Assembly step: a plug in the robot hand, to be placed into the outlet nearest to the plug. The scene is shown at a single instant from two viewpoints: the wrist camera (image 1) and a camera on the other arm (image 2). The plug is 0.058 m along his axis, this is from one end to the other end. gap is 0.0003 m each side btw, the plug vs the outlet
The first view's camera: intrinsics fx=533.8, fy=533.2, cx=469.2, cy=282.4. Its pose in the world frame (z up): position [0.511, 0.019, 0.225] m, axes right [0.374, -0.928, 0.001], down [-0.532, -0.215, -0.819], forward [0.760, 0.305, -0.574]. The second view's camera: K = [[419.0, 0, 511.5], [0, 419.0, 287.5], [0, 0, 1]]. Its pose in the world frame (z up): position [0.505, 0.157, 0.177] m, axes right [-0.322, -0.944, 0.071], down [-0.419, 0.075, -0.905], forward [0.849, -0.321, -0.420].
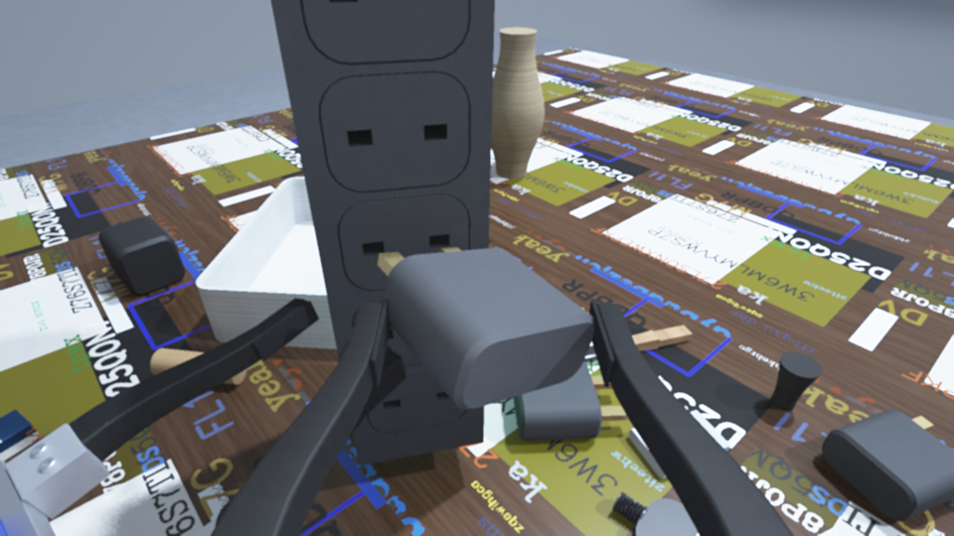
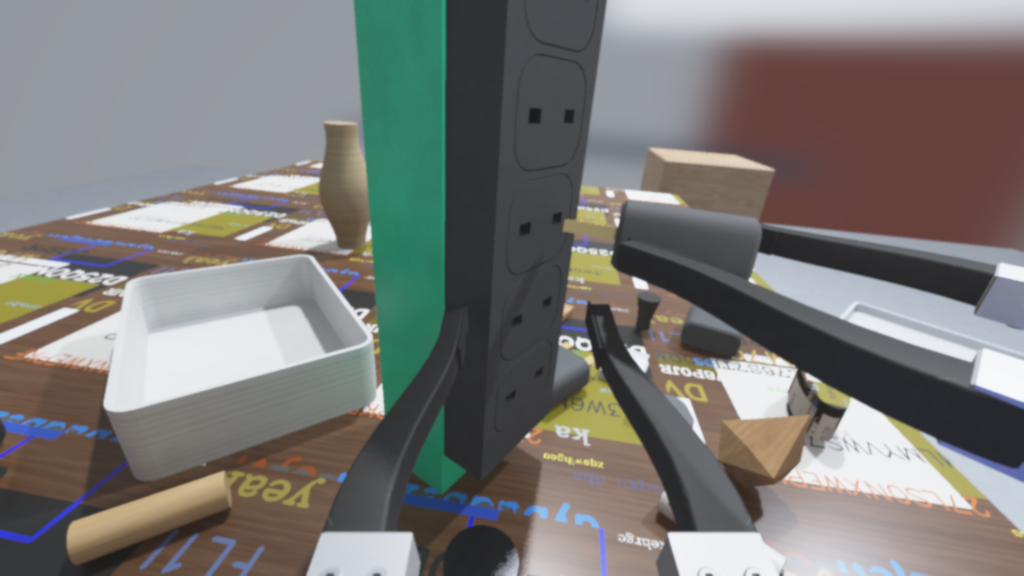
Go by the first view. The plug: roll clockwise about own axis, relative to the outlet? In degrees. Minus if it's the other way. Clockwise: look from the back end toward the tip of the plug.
+14
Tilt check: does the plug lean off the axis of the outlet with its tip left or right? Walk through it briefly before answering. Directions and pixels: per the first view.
Tip at (418, 254)
50 mm back along its center line: (513, 345)
If it were straight, that would be at (448, 361)
The difference has a component of 68.9 px right
At about 4.03 px/mm, that's 68.9 / 4.03 = 17.1 mm
Its back end leans asin(17.1 / 50) = 20° that way, so its tip points left
So: Left
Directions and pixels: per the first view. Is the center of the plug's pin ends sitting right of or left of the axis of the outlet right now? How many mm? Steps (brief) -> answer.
Tip at (418, 254), outlet at (406, 244)
Gap along the axis ≈ 9.2 mm
Pushed straight in, it lands at (414, 240)
Its miss has a component of 8.2 px right
Scale that way ≈ 3.04 px/mm
Offset = 8.2 / 3.04 = 2.7 mm
So: Right, 2.7 mm
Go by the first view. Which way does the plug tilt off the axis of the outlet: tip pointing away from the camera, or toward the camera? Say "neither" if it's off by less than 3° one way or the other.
Toward
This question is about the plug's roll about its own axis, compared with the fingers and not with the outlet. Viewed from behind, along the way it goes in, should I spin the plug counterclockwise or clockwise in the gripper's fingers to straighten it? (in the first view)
counterclockwise
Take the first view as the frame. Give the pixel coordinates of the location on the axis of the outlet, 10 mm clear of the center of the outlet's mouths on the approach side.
(410, 260)
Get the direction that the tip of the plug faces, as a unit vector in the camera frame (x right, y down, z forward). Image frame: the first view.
[-0.55, -0.49, 0.67]
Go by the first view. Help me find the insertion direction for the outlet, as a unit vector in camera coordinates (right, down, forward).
[-0.22, -0.56, 0.80]
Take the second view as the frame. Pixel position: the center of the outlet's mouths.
(541, 223)
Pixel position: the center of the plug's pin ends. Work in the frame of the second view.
(567, 224)
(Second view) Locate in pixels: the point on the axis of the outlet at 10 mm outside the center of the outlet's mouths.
(565, 229)
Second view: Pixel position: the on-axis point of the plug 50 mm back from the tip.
(712, 248)
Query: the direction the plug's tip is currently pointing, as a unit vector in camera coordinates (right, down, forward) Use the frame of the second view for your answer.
[-0.96, -0.19, 0.21]
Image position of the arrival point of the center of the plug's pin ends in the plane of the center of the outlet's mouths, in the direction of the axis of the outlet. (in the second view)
(545, 219)
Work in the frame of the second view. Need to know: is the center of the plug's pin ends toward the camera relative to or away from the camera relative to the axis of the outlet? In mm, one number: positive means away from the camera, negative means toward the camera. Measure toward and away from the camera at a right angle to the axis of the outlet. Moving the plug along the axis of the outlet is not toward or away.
+2.0
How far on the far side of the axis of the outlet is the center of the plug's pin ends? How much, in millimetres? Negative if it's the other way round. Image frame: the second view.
+2.0
